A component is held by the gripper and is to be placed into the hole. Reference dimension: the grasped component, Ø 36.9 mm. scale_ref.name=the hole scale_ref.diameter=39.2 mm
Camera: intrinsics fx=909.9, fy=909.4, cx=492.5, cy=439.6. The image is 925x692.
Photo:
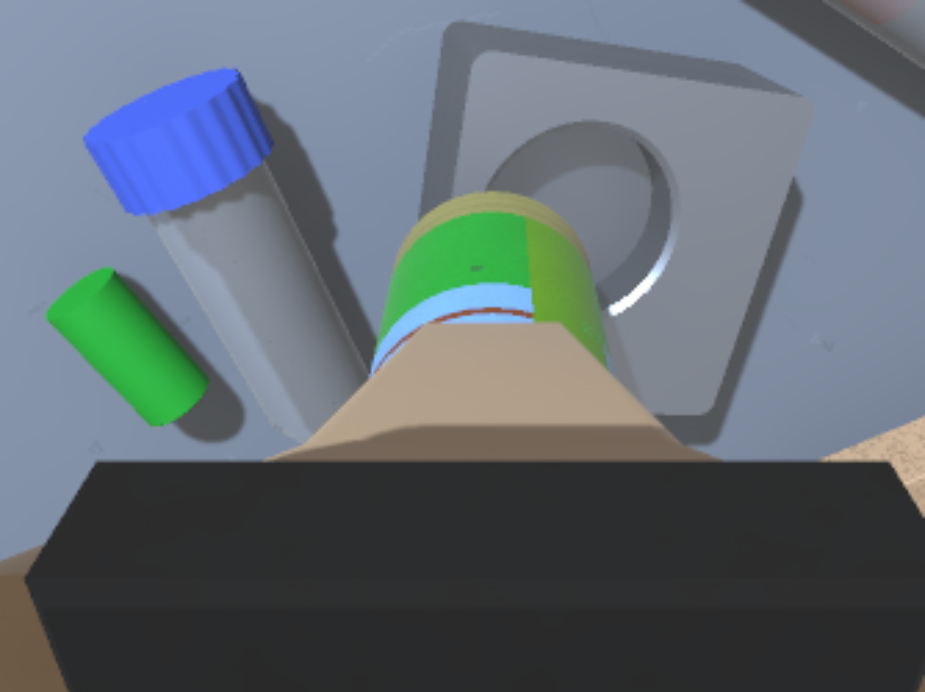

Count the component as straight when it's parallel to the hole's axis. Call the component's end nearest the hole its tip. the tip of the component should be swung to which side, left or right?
left
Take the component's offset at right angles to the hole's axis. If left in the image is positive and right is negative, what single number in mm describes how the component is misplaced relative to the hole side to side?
+19.1 mm
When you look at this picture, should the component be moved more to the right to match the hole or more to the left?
right
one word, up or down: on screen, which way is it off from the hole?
down
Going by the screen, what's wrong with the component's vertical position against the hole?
It's low
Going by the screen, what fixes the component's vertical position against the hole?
Bring it higher
